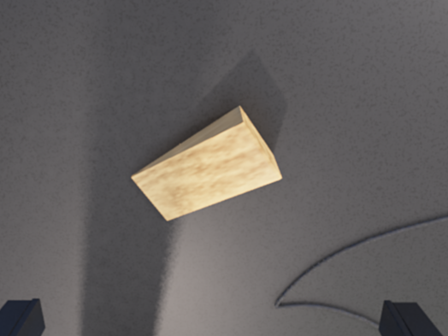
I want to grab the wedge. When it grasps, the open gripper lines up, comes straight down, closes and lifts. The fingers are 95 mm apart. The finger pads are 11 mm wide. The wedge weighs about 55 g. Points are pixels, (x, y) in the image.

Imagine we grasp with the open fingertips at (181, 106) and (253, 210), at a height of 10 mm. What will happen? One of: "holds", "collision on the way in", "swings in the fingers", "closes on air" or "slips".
holds
